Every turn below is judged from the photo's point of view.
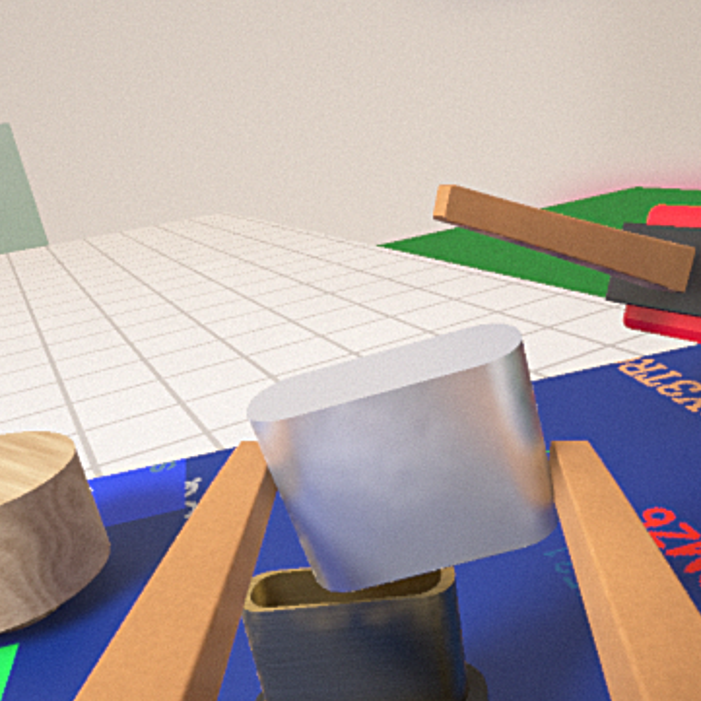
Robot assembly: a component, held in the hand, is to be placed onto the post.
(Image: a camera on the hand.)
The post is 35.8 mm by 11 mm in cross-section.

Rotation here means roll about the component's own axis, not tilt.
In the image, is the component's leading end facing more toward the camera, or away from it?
away
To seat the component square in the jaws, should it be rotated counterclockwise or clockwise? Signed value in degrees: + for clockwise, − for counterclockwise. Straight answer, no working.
4
